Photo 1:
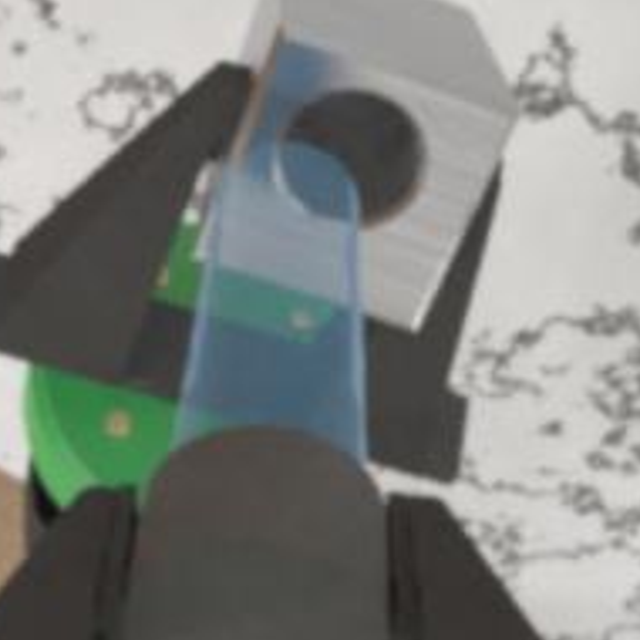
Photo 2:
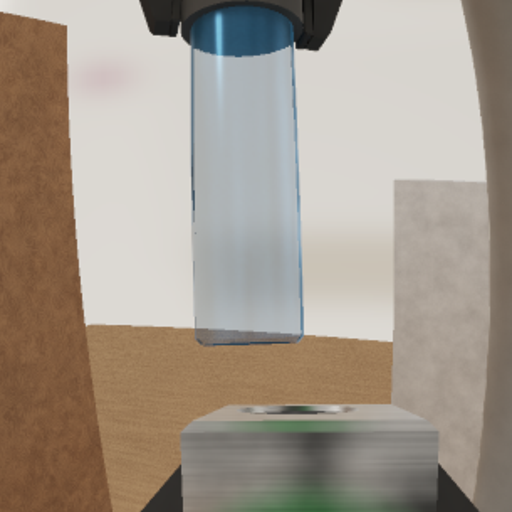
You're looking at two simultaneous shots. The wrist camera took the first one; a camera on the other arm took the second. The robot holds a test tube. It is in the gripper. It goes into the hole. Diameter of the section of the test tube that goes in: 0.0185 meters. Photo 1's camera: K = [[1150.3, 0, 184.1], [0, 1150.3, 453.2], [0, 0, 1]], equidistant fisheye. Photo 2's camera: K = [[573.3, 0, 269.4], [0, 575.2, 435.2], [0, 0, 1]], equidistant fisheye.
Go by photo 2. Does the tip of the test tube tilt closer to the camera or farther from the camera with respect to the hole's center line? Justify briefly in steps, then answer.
Tip at (249, 343)
50 mm back along its center line: (242, 68)
If it were straight, that would be at (247, 77)
The difference has a component of 9.3 px closer to the camera
At about 2.58 px/mm, that's 9.3 / 2.58 = 3.6 mm
Its tail end leans asin(3.6 / 50) = 4° that way, so its tip points farther from the camera
Final answer: Farther
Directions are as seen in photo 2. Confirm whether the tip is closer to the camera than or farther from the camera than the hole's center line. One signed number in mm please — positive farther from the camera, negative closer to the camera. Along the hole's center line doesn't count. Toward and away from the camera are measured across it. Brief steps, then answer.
Photo 2: tip at (249, 343), hole at (298, 409)
Photo 1: tip at (287, 201), hole at (350, 161)
Let g be the gap along the axis, d the offset away from photo 2's camera, and s the offset to the right in photo 2
s ≈ -8.2 mm
In photo 2 it looks 11.3 mm out along the axis: 1.0 g + 0.07 d = 11.3
In photo 1 it looks 4.2 mm out along the axis: 0.4 g - 0.84 d + 0.38 s = 4.2
Solving: g = 11.5 mm, d = -3.2 mm
Final answer: -3.2
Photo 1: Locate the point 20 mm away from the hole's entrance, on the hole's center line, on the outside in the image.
(358, 225)
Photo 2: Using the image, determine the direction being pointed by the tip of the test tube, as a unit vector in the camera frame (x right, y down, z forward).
[0.03, 0.98, 0.19]
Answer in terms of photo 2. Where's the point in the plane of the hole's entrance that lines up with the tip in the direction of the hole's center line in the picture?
(250, 411)
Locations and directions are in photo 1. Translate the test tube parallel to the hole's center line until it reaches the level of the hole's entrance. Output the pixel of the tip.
(287, 166)
